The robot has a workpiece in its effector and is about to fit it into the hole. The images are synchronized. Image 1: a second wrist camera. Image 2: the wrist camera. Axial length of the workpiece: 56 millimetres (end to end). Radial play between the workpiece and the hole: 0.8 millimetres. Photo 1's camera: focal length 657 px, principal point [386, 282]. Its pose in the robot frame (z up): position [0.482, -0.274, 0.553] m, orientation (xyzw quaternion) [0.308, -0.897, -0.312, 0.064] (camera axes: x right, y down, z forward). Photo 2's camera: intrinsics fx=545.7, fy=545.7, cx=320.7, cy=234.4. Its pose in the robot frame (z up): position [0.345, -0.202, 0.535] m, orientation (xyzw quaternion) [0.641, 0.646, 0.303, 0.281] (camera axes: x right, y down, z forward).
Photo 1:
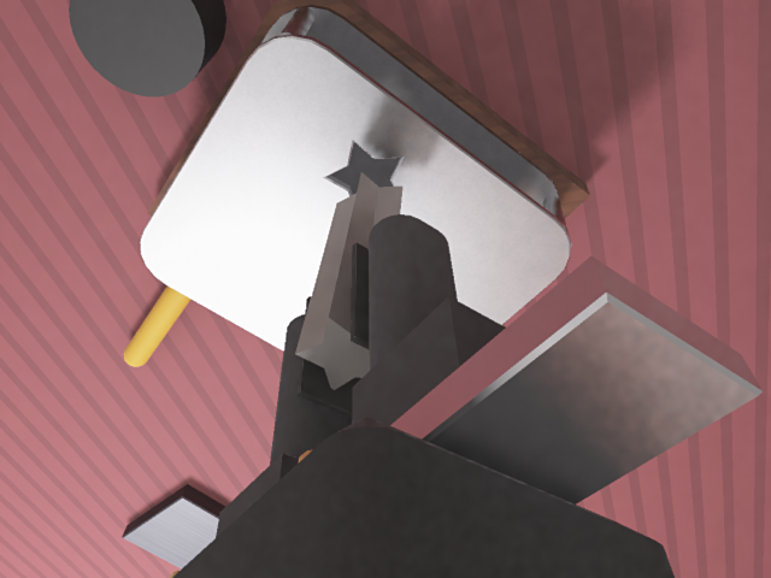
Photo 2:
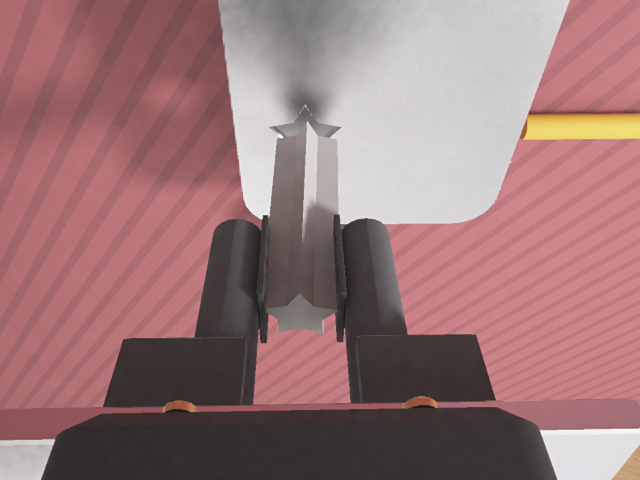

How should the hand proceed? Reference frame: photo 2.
Swing the workpiece's back end 2° right, pivoting on its tip. Shift the workpiece 3.1 mm farther from the camera. Then guide it straight in.
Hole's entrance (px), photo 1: [367, 179]
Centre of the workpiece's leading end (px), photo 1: [373, 204]
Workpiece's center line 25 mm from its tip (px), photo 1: [363, 259]
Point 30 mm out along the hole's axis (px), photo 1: [353, 245]
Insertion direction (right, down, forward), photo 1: [0.08, -0.60, 0.80]
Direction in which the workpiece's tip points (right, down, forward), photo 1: [0.07, -0.57, 0.82]
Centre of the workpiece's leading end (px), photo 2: [307, 146]
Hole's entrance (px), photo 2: [305, 136]
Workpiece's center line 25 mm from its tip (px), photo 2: [304, 210]
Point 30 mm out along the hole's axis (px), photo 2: [306, 208]
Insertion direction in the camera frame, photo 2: [-0.03, -0.75, 0.66]
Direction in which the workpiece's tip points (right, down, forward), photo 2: [0.01, -0.76, 0.65]
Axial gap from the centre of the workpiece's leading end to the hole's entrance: 8.3 mm
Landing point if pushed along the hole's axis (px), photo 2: [306, 128]
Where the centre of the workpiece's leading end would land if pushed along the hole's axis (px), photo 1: [376, 187]
